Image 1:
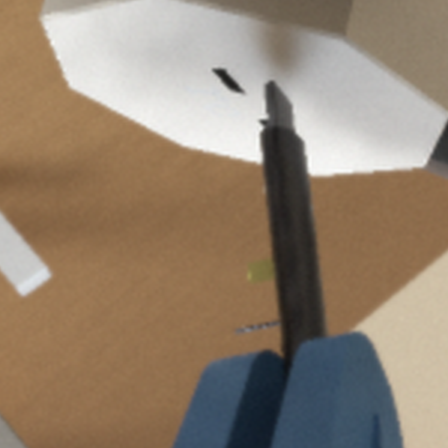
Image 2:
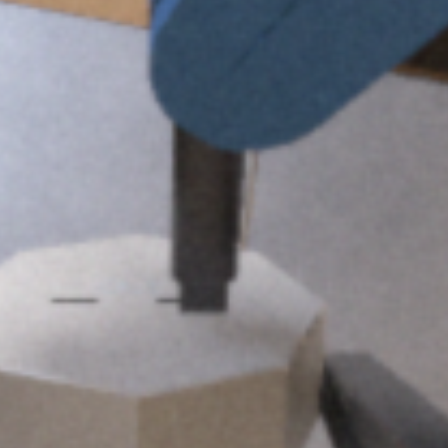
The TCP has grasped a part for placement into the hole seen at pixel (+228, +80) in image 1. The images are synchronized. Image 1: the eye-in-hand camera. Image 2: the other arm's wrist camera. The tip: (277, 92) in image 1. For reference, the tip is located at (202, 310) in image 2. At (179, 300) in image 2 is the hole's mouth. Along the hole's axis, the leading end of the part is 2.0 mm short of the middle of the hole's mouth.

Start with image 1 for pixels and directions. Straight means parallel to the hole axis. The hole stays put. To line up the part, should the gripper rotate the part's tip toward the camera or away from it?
Rotate the tip 9° toward the camera.
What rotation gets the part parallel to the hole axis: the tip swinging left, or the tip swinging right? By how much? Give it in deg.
17° right
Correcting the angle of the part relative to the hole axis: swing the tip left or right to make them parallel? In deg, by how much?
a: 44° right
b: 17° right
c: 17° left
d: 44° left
b
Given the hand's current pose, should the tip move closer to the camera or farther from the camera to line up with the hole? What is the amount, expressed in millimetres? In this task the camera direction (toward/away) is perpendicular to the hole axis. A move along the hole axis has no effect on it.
5.4 mm farther
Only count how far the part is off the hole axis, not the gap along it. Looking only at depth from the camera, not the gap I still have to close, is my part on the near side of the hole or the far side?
It's on the near side.
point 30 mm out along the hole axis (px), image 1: (165, 348)
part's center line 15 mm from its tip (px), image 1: (292, 226)
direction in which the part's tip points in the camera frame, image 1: [-0.15, -0.95, 0.28]
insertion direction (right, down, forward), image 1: [0.17, -0.96, 0.22]
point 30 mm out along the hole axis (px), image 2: (182, 67)
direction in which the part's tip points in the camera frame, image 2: [0.00, 0.79, 0.61]
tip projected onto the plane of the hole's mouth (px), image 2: (202, 325)
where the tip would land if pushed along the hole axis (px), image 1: (281, 75)
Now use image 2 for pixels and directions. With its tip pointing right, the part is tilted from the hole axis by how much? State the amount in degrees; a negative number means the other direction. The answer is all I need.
-1
